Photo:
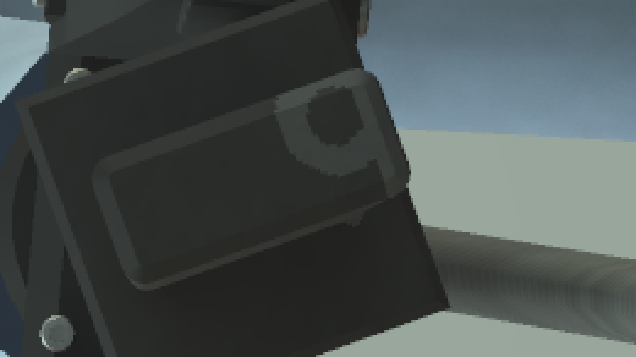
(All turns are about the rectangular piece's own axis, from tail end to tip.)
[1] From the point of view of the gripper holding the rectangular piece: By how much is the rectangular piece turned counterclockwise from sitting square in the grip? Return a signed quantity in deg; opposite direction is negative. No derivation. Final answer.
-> -25
